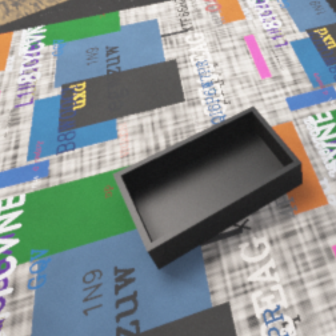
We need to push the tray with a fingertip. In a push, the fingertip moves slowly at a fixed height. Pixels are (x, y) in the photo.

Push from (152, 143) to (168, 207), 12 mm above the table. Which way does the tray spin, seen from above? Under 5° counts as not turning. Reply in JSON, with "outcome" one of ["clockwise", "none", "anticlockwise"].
{"outcome": "anticlockwise"}
